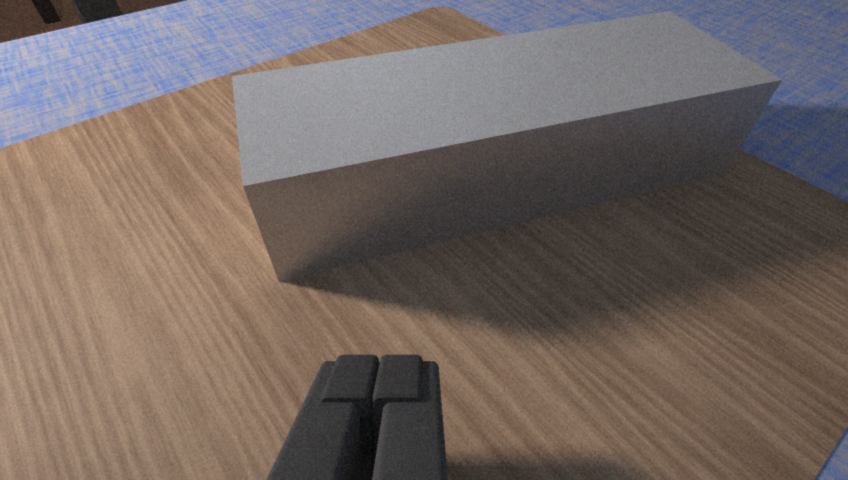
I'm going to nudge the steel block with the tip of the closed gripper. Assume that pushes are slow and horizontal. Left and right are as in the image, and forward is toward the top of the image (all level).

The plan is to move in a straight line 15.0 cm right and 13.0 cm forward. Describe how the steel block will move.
It slides, and turns counterclockwise by about 10° (seen from above).

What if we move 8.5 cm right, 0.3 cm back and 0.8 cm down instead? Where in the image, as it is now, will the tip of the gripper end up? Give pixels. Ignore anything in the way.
(719, 419)

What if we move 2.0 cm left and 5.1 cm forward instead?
(325, 238)

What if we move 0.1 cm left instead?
(376, 395)

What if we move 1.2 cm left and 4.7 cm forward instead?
(351, 249)

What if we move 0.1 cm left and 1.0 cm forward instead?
(380, 356)

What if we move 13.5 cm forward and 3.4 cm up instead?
(396, 15)
